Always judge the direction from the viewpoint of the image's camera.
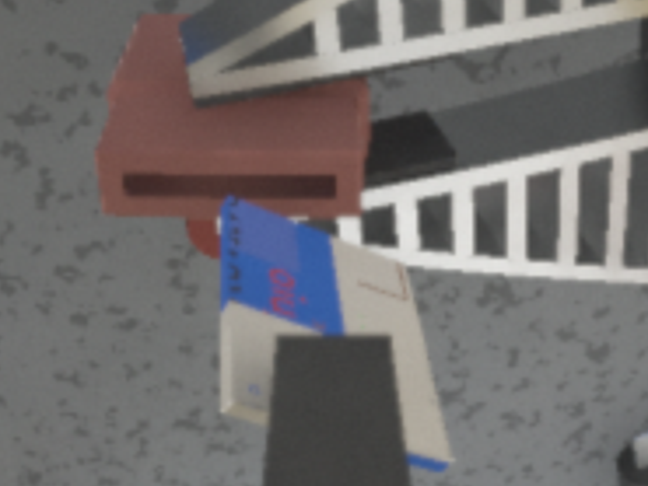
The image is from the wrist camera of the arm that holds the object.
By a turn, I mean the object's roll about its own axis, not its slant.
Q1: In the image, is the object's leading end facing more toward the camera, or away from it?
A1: away
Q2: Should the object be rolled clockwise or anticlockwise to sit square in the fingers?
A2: anticlockwise
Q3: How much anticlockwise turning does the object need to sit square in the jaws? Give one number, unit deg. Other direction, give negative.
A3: 28.8
